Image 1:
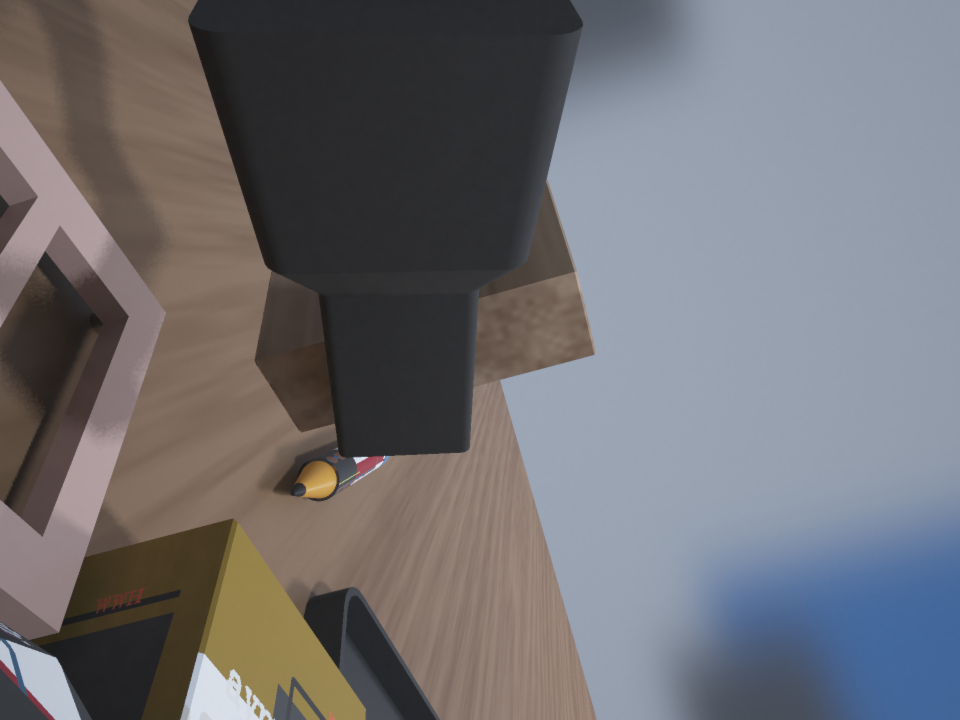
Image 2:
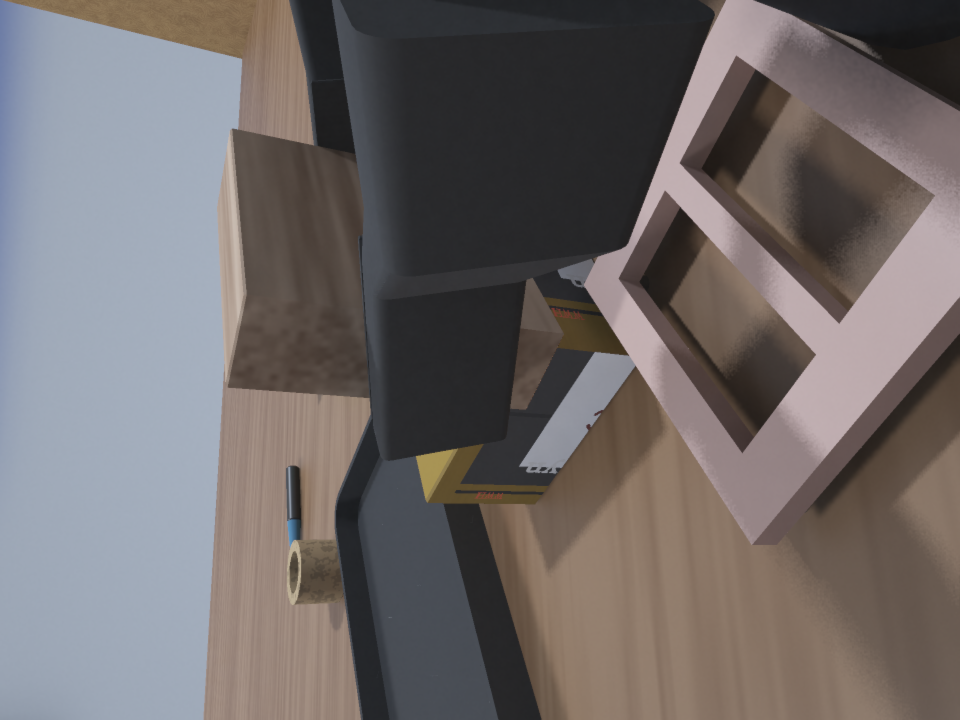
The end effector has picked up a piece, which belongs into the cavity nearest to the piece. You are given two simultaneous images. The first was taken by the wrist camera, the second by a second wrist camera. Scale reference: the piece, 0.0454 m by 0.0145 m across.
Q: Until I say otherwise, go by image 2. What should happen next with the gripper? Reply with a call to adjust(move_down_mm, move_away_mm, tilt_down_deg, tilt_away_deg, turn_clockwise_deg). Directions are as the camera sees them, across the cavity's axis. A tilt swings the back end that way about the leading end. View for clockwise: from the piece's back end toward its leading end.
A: adjust(-0.5, -0.3, 0, 0, 0)
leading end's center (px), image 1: (292, 299)
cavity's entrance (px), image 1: (52, 365)
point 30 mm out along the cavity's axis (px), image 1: (221, 316)
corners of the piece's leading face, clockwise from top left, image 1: (286, 189), (319, 255), (299, 433), (252, 361)
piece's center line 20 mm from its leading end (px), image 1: (412, 264)
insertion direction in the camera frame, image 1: [-0.96, 0.26, 0.11]
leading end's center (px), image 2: (500, 283)
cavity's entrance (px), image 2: (700, 310)
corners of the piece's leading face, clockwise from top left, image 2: (478, 179), (565, 333), (527, 409), (453, 247)
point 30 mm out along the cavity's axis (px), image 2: (563, 289)
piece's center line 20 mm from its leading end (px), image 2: (385, 266)
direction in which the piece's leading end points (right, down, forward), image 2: [0.90, 0.09, 0.42]
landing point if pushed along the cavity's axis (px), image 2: (698, 312)
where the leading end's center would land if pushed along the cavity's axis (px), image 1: (54, 368)
